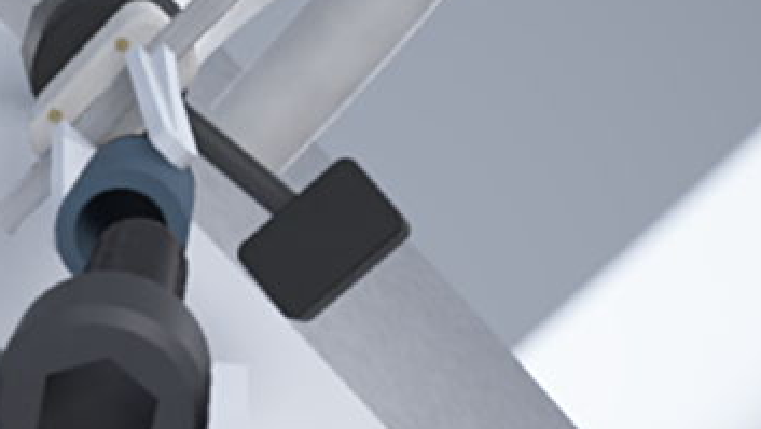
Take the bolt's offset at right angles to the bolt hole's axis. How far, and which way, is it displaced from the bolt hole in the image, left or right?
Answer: 5.7 mm right

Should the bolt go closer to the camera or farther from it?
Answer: Farther

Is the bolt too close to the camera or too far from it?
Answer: Too close

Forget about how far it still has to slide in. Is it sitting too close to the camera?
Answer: Yes
